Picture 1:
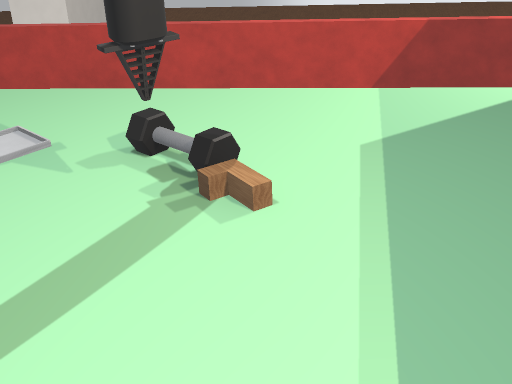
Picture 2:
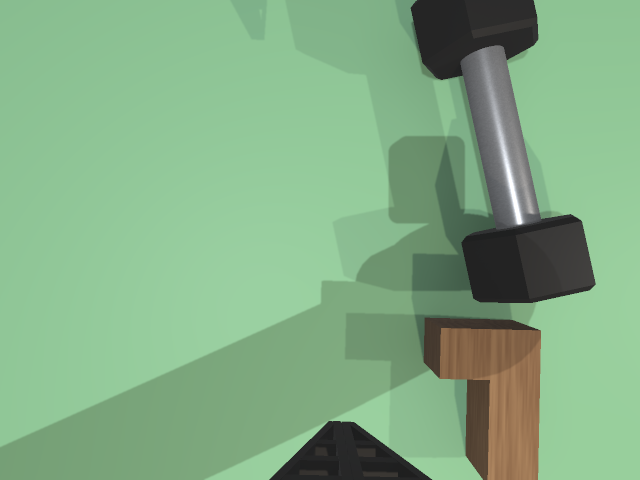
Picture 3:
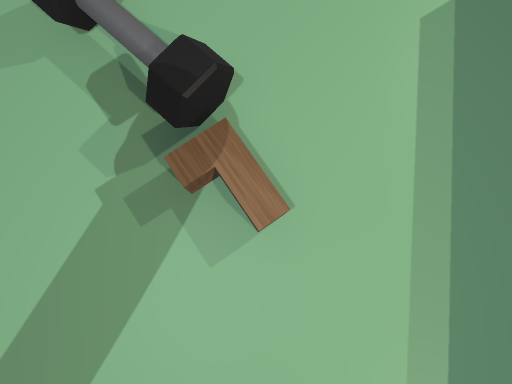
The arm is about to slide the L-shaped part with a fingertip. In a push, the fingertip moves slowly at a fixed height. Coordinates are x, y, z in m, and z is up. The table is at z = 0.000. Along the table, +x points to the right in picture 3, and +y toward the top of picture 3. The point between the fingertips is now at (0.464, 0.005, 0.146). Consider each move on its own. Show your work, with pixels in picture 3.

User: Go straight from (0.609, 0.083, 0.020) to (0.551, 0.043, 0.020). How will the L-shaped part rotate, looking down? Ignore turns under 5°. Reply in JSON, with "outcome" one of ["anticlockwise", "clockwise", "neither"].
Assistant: Center of mass: (230, 174)
Path: (289, 123) to (218, 170)
Looking along the push, its line passes 0.008 m right of the center of mass.
Pushing on the right turns it counterclockwise.
Answer: {"outcome": "anticlockwise"}

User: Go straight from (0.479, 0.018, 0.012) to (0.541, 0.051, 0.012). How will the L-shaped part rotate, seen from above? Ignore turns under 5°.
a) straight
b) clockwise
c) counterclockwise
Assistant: Center of mass: (230, 174)
Path: (131, 202) to (208, 163)
Looking along the push, its line passes 0.018 m left of the center of mass.
Pushing on the left turns it clockwise.
Answer: b

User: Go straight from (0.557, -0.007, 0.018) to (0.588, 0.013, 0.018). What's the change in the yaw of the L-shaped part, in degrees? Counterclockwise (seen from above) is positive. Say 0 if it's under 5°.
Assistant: Center of mass: (230, 174)
Path: (225, 233) to (264, 207)
Looking along the push, its line passes 0.038 m right of the center of mass.
Pushing on the right turns it counterclockwise.
Answer: 23

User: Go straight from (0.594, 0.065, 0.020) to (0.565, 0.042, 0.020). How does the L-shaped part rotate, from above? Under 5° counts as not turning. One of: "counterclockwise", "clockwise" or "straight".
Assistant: Center of mass: (230, 174)
Path: (272, 144) to (235, 171)
Looking along the push, its line passes 0.001 m left of the center of mass.
That leaves almost no lever to turn it.
Answer: straight

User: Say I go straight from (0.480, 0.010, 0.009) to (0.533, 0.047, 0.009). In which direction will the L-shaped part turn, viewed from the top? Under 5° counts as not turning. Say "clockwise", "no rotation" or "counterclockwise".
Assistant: Center of mass: (230, 174)
Path: (132, 212) to (198, 169)
Looking along the push, its line passes 0.021 m left of the center of mass.
Pushing on the left turns it clockwise.
Answer: clockwise
